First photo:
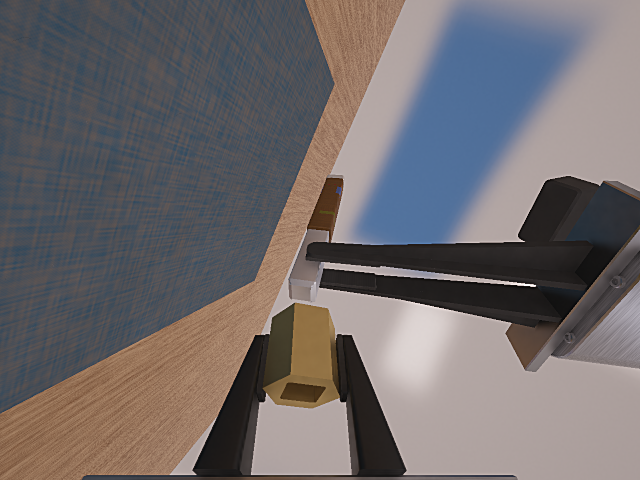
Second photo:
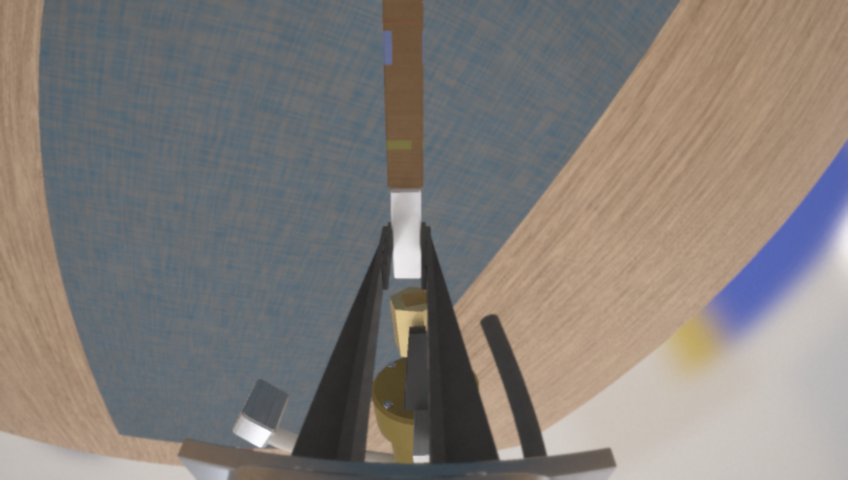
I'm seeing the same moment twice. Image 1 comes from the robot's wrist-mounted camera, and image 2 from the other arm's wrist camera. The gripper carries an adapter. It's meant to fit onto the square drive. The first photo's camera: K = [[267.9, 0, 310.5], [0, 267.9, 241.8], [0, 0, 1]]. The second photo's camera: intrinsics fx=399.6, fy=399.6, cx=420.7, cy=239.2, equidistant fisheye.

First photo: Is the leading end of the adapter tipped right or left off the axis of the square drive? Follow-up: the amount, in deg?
11.5° left

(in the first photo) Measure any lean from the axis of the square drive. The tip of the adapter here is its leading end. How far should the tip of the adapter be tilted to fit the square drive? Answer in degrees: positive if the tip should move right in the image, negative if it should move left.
+11.5°

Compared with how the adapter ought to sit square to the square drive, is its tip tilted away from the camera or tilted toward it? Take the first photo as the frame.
Toward it

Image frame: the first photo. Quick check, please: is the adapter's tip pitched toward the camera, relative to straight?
Yes
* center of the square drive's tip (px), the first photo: [301, 293]
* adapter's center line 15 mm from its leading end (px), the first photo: [303, 356]
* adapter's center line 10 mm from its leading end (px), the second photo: [417, 315]
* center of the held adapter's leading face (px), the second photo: [415, 298]
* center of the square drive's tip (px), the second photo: [407, 273]
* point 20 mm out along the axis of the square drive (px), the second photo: [408, 304]
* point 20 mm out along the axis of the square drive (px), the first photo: [290, 329]

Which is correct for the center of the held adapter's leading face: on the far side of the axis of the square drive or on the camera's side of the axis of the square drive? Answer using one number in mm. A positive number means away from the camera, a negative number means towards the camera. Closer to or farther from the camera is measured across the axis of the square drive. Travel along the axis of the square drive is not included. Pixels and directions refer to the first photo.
2.7

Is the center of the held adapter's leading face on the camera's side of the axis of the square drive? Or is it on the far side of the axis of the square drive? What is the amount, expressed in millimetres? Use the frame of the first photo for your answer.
2.7 mm to the far side
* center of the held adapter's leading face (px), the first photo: [304, 322]
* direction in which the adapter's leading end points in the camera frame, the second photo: [-0.07, -0.93, -0.36]
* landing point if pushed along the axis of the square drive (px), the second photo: [415, 278]
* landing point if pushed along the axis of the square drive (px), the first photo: [309, 300]

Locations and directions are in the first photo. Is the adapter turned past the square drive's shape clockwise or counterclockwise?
clockwise

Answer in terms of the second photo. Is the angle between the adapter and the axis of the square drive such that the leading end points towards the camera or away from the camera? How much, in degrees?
11.0° away

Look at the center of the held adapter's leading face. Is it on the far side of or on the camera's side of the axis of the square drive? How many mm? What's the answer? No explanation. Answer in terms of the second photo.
4.1 mm to the camera's side
